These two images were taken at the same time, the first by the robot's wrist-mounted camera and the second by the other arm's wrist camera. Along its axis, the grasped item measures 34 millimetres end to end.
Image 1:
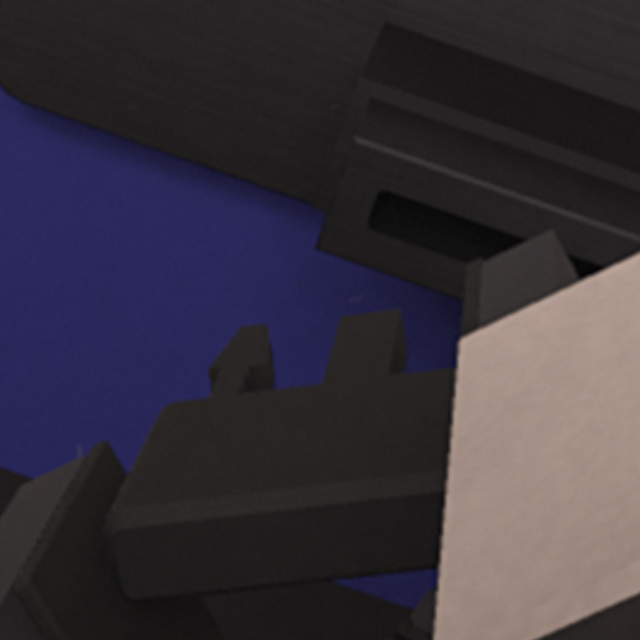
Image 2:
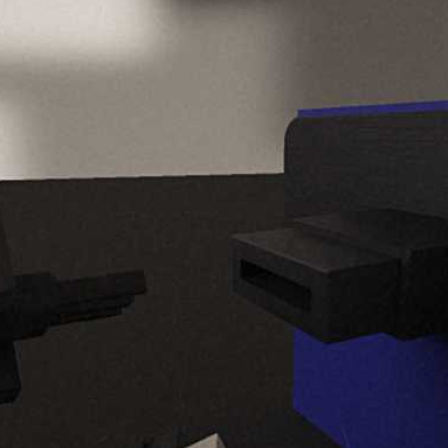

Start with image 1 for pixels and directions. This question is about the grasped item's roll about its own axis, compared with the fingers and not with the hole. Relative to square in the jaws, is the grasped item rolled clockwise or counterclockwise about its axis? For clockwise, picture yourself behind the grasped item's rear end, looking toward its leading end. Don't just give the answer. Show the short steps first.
Across its leading end, its midline runs from (241, 348) to (509, 315)
Square in the fingers, that would run from (256, 389) to (496, 274)
So it's rolled about 19° clockwise
So: clockwise
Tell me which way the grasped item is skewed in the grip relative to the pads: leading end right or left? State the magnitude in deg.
0 deg
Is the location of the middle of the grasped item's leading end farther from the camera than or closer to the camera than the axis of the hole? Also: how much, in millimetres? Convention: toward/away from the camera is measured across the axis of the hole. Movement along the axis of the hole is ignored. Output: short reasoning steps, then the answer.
Image 1: leading end at (375, 332), hole at (492, 250)
Image 2: leading end at (130, 294), hole at (271, 283)
Let g be the gap along the axis, d the offset away from image 1's camera, and s the offset to the right in image 1
s ≈ -10.7 mm
In image 1 it looks 8.2 mm out along the axis: 0.36 g + 0.93 d + 0.08 s = 8.2
In image 2 it looks 29.3 mm out along the axis: 0.87 g + 0.07 d - 0.48 s = 29.3
Solving: g = 27.9 mm, d = -1.0 mm
So: 1.0 mm closer
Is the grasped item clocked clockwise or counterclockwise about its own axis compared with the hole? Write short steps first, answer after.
Across its leading end, its midline runs from (241, 348) to (509, 315)
Matched to the hole, that would run from (246, 288) to (503, 376)
So it's rolled about 28° counterclockwise
So: counterclockwise
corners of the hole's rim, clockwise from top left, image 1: (379, 187), (621, 272), (605, 312), (364, 227)
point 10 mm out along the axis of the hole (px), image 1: (490, 285)
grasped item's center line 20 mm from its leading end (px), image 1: (350, 440)
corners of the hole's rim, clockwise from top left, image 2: (240, 257), (311, 289), (311, 314), (240, 278)
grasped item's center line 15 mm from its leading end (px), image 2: (56, 305)
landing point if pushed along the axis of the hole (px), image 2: (248, 276)
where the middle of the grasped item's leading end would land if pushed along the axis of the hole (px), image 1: (400, 227)
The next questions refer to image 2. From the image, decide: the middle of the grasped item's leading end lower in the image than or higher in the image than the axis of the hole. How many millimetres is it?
2.4 mm higher
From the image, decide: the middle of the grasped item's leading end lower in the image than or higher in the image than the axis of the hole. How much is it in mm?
2.4 mm higher
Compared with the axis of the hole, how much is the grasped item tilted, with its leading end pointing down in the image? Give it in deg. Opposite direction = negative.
0
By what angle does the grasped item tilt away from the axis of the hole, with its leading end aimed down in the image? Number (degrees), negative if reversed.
0
